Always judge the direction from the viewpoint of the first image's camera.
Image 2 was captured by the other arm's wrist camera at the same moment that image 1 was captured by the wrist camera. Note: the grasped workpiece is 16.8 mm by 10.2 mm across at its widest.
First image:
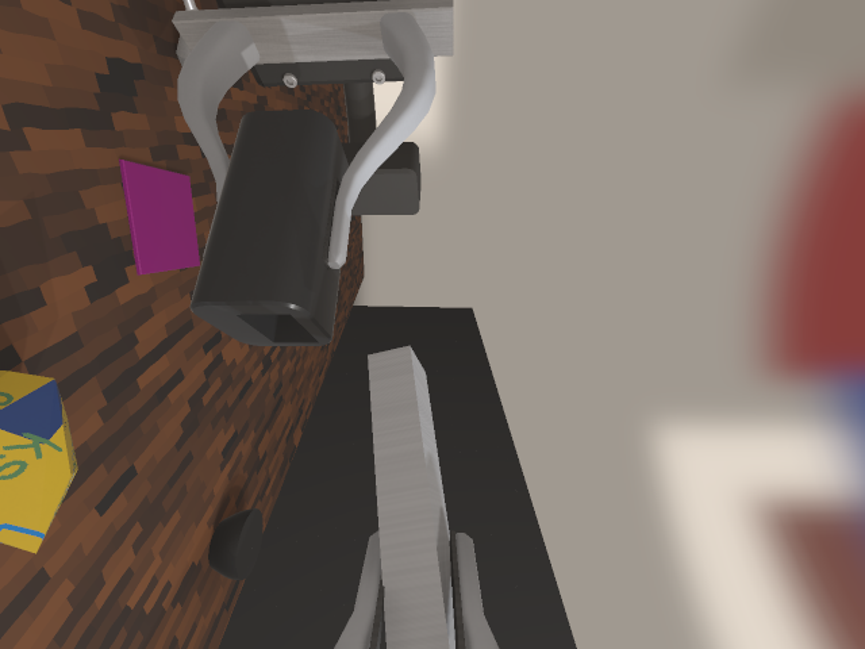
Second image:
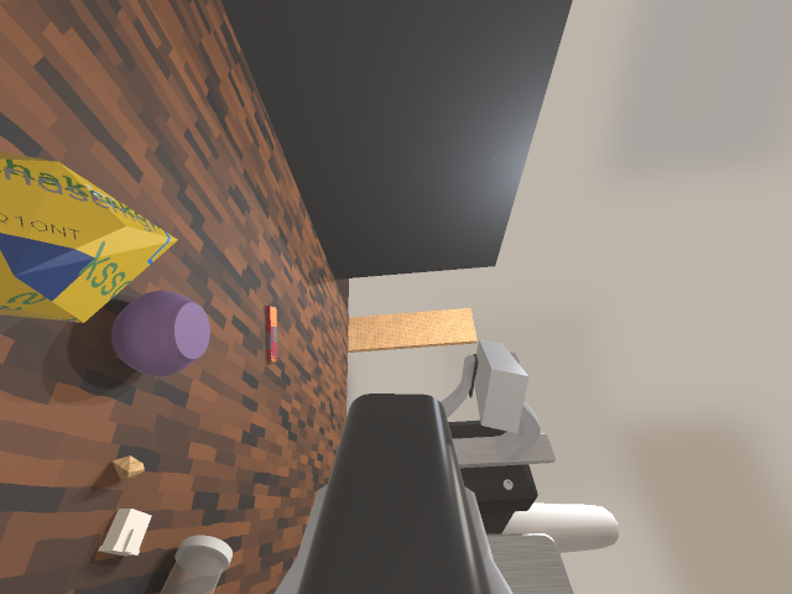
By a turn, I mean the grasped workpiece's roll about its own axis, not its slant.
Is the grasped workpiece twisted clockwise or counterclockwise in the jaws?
Counterclockwise
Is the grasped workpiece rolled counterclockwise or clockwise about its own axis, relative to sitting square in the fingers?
Counterclockwise
